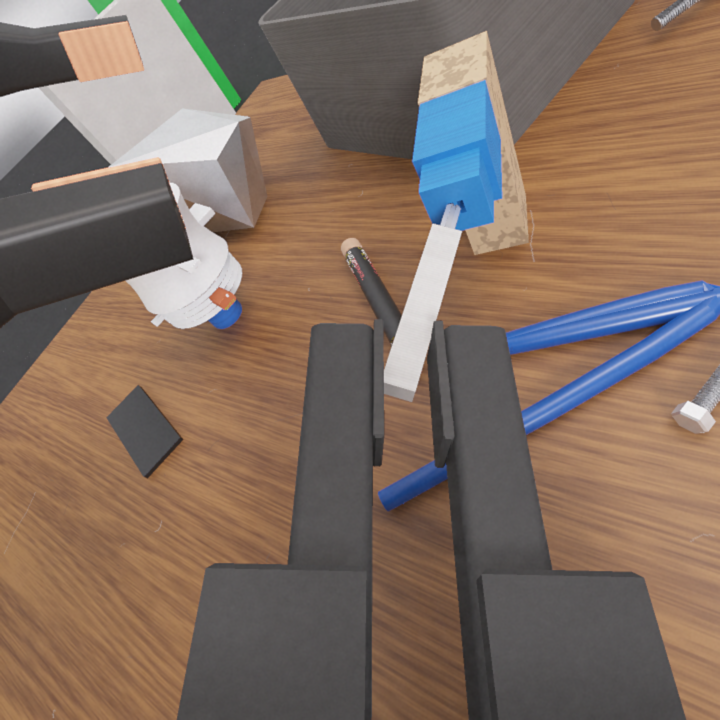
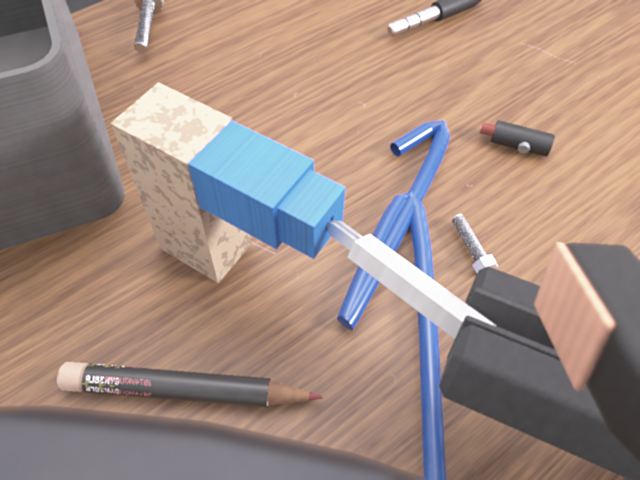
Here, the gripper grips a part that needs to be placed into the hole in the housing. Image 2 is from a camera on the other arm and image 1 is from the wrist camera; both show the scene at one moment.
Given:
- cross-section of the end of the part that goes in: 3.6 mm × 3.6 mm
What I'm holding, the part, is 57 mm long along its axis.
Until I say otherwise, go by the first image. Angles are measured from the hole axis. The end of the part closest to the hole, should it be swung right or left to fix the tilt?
It should be swung left.
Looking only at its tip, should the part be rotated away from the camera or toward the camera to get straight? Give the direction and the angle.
Away from the camera, 3.0°
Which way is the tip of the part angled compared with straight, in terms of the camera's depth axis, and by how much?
Toward the camera, 3.0°
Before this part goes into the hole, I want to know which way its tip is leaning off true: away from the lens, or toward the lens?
Toward the lens
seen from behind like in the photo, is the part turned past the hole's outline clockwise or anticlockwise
clockwise
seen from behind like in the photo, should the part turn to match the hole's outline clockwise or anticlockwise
anticlockwise
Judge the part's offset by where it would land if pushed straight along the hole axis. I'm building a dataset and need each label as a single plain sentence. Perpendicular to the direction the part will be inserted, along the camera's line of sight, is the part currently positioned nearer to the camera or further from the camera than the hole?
It is positioned nearer to the camera.
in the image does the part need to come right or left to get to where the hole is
right
